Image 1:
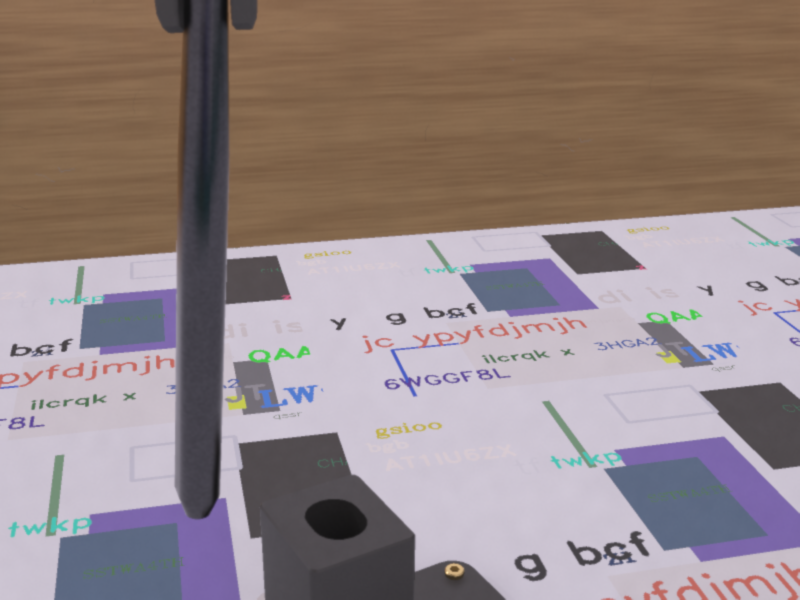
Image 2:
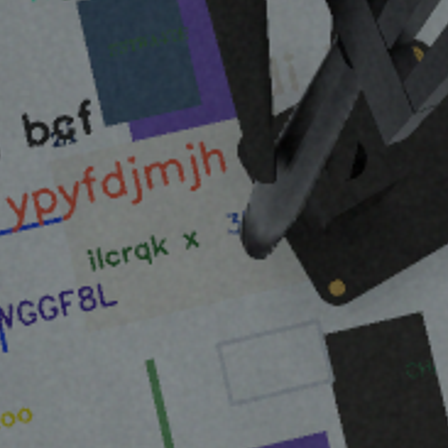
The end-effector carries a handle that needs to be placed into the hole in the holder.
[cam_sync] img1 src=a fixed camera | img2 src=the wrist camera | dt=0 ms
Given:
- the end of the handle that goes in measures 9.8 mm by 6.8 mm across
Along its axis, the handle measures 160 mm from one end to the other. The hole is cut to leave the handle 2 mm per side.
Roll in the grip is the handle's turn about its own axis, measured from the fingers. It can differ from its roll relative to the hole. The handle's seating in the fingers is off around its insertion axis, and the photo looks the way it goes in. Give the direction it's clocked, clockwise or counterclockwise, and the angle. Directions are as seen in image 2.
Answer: counterclockwise, 21°
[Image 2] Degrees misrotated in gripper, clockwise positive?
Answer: -21°
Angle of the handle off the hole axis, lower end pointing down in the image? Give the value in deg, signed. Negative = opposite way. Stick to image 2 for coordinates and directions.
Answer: 2
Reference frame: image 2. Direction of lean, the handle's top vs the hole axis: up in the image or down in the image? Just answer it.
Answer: up
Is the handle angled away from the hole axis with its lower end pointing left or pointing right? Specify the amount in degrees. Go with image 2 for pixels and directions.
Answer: 5° left
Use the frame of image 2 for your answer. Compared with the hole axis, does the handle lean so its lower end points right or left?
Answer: left
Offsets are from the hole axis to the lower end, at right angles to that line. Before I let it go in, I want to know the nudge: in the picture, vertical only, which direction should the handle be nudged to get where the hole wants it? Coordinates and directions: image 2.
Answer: Up
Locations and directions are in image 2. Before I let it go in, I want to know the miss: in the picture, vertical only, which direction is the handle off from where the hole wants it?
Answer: Down
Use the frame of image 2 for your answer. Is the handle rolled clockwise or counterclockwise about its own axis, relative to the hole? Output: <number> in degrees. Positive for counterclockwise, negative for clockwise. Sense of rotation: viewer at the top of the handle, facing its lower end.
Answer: -8
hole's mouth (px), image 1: (335, 518)
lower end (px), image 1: (196, 509)
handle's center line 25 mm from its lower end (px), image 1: (199, 373)
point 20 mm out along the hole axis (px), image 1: (334, 429)
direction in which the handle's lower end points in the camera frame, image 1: [-0.09, 0.93, 0.37]
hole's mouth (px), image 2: (342, 153)
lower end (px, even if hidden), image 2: (255, 240)
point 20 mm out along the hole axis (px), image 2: (350, 135)
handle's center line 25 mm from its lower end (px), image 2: (264, 222)
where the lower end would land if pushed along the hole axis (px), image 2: (255, 248)
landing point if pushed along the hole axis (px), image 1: (204, 598)
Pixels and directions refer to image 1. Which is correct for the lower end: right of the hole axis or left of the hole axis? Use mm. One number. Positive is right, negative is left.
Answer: -24.5
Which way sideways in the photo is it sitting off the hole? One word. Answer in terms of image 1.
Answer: left
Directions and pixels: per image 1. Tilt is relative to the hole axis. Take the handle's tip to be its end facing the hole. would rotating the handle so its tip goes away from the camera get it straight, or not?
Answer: yes
